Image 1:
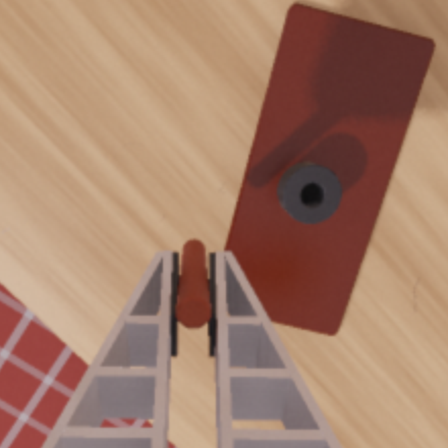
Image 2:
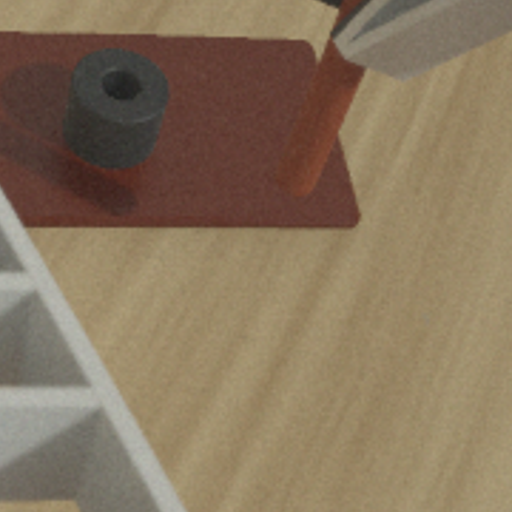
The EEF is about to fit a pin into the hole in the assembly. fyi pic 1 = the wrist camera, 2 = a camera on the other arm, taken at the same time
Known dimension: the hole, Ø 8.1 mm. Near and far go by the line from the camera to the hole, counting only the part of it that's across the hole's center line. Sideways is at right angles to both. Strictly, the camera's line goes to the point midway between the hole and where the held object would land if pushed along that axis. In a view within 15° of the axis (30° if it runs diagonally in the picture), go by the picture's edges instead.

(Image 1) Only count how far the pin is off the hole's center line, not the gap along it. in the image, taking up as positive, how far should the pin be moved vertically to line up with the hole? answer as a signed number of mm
+16 mm
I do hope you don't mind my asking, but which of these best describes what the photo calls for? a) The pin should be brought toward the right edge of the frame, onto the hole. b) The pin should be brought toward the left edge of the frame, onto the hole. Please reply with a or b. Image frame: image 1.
a
